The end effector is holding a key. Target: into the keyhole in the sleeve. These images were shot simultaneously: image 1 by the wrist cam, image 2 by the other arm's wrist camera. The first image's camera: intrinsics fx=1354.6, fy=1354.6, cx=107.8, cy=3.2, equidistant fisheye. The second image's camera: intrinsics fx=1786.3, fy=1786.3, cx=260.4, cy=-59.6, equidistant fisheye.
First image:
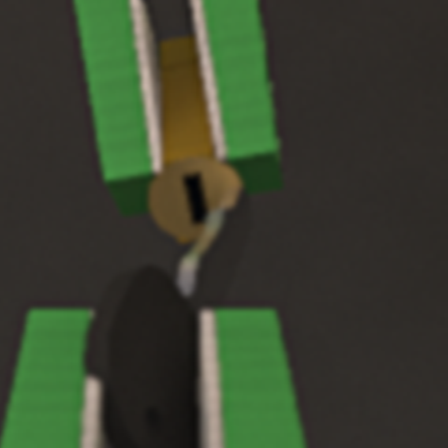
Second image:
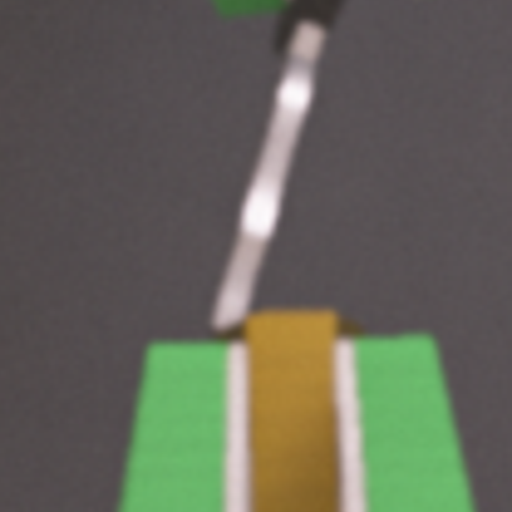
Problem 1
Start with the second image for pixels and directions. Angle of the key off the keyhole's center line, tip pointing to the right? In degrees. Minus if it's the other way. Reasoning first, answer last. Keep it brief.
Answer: Tip at (222, 332)
30 mm back along its center line: (298, 61)
If it were straight, that would be at (219, 54)
The difference has a component of 79.1 px to the right
At about 9.71 px/mm, that's 79.1 / 9.71 = 8.1 mm
Its rear end leans asin(8.1 / 30) = 16° that way, so its tip points to the left
Final answer: -16
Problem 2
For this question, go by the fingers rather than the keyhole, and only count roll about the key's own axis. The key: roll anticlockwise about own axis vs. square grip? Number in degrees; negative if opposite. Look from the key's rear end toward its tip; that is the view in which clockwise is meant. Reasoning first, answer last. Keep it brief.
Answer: Across its tip, its midline runs from (210, 328) to (234, 336)
Square in the fingers, that would run from (211, 330) to (234, 334)
So it's rolled about 26° anticlockwise
Final answer: +26
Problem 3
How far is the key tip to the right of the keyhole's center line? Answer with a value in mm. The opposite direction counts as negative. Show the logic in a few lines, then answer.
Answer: Tip at (222, 332), keyhole at (290, 336)
Gap along the axis ≈ 0.6 mm
Pushed straight in, it lands at (222, 337)
Its miss has a component of 67.7 px to the left
Scale that way ≈ 10.41 px/mm
Offset = 67.7 / 10.41 = 6.5 mm
Final answer: -6.5
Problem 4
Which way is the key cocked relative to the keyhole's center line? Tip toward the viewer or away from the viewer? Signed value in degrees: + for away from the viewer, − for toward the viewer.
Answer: 0
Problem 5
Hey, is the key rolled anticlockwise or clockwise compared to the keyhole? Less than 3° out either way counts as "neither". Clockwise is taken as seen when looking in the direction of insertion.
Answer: anticlockwise
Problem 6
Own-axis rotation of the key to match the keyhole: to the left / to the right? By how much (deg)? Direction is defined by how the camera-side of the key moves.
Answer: left, 15°
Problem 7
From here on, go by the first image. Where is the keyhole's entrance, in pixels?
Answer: (196, 198)
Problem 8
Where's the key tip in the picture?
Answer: (239, 193)
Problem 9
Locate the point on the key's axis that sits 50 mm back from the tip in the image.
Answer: (150, 404)
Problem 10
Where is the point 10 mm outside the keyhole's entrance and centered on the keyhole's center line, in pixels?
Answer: (198, 232)
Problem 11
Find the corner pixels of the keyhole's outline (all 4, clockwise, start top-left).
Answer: (181, 174), (200, 171), (211, 222), (192, 225)
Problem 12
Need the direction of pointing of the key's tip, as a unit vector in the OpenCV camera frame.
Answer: [0.29, -0.40, 0.87]
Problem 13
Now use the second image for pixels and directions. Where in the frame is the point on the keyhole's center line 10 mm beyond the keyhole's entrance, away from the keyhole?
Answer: (287, 239)
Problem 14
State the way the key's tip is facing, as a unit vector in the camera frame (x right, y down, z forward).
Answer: [-0.25, 0.84, -0.48]
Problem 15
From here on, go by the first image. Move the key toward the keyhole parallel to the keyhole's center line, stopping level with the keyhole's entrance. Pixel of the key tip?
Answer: (238, 191)
